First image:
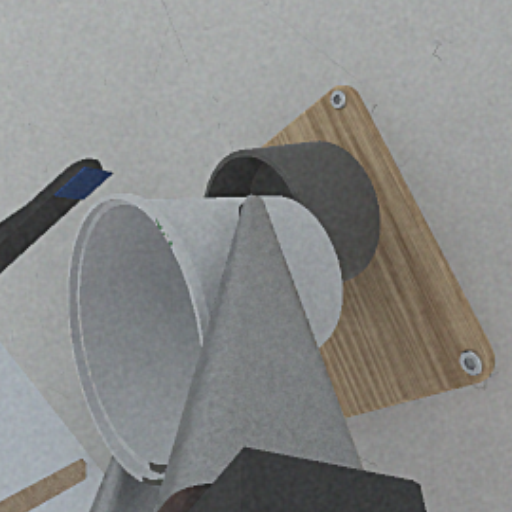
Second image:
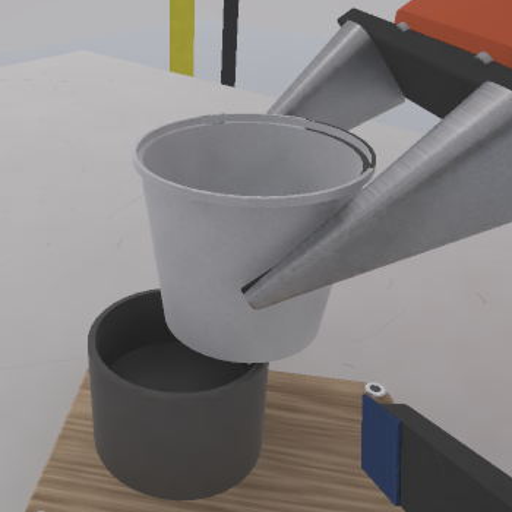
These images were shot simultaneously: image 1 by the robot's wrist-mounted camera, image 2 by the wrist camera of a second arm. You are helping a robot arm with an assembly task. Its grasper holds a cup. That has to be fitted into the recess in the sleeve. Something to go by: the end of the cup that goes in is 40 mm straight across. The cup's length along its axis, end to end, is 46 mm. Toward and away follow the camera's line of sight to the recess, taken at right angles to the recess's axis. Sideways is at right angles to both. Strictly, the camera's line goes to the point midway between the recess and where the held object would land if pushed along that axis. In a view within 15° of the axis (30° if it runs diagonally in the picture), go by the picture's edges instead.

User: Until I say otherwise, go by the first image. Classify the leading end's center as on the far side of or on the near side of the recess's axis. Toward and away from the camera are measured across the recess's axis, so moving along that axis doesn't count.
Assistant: near side

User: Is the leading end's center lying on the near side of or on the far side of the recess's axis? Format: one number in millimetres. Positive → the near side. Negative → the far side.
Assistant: 11.8

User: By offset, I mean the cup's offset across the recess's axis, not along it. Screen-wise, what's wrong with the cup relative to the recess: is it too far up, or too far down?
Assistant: It's too far down on the screen.

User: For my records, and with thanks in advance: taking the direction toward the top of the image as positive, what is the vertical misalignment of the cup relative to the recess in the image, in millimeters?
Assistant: -13.5 mm
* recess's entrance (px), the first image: (249,229)
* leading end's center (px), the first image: (283,271)
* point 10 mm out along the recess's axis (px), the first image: (223,236)
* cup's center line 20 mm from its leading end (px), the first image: (225,293)
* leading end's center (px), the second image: (240,314)
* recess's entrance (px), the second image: (177,335)
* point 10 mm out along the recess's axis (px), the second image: (177,303)
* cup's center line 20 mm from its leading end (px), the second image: (244,248)
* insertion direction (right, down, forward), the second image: [0.04, 0.89, 0.45]
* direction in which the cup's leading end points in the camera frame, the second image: [0.04, 0.89, 0.45]
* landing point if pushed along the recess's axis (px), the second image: (240,321)
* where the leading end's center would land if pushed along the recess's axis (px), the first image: (289,269)

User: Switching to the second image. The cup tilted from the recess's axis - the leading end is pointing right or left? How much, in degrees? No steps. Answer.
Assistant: 0.0°
